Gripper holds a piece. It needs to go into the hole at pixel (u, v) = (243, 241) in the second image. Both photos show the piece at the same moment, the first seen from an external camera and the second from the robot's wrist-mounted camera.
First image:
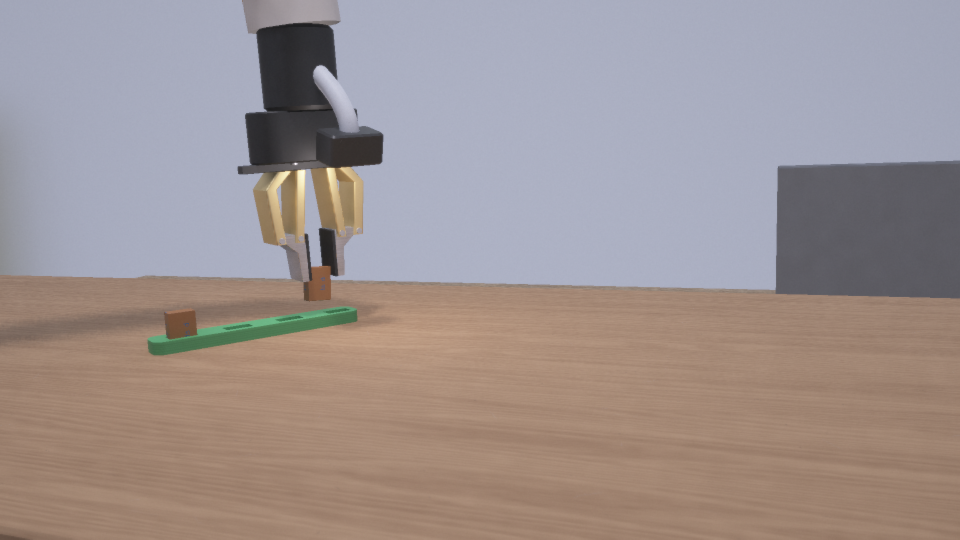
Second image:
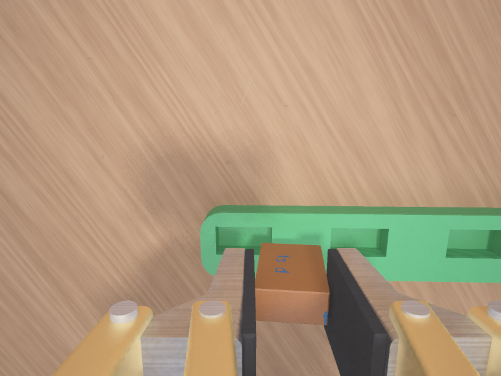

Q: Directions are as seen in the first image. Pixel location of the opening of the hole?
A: (336, 310)
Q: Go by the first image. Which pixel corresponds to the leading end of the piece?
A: (317, 300)
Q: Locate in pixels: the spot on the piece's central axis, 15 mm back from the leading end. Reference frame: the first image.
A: (317, 281)
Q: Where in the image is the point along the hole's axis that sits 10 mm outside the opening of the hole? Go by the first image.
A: (336, 298)
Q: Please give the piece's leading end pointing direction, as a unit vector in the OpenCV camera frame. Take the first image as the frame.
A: [0.01, 1.00, 0.06]
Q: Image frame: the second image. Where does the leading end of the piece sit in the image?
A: (290, 257)
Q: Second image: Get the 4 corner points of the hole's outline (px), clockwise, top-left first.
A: (215, 226), (271, 227), (271, 255), (216, 254)
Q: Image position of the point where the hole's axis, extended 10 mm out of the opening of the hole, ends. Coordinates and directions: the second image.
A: (242, 253)
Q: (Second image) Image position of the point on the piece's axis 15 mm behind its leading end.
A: (290, 282)
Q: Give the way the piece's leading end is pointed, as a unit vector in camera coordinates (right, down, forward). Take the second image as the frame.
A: [0.11, -0.30, 0.95]
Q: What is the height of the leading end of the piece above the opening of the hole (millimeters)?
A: 10.9
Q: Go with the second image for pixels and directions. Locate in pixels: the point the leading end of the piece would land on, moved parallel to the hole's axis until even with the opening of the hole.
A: (288, 243)
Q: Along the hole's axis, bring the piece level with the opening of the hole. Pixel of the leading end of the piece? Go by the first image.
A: (318, 313)
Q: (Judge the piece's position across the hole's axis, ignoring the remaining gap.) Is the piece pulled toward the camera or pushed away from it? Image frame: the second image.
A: pushed
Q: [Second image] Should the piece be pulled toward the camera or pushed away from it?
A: pulled
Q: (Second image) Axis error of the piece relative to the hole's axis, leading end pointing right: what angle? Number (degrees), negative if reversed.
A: 4
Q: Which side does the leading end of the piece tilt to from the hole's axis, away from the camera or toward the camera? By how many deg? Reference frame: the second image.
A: 3° toward
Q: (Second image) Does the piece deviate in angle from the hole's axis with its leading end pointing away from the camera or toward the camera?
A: Toward
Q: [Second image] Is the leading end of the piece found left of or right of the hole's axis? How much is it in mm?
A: 15.7 mm right
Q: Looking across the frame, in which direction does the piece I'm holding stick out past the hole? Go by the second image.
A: To the right.
